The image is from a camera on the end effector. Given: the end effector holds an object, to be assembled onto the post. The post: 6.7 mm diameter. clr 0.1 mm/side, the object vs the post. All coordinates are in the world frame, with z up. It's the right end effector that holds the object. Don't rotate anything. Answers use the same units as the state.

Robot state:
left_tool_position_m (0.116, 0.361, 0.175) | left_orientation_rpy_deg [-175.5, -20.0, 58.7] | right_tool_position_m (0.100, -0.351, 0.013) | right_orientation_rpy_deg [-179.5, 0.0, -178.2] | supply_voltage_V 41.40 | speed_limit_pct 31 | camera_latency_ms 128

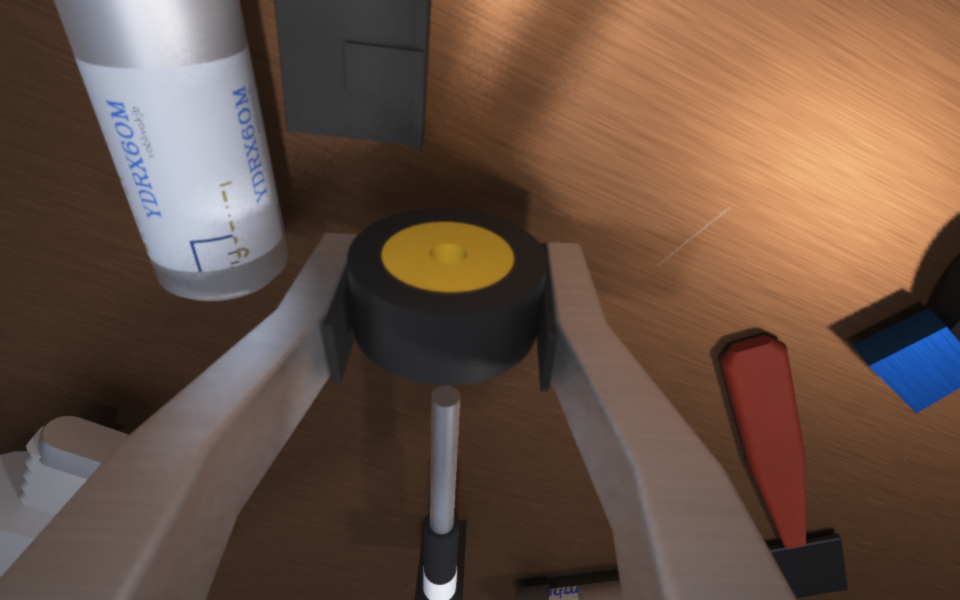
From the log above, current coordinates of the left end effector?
(0.116, 0.361, 0.175)
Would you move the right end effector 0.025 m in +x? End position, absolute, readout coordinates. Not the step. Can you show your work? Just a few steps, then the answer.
Now at (0.100, -0.351, 0.013)
Move by (0.025, 0.000, 0.000)
x: 0.100 + 0.025 = 0.125
y: -0.351 + 0.000 = -0.351
z: 0.013 + 0.000 = 0.013
=> (0.125, -0.351, 0.013)
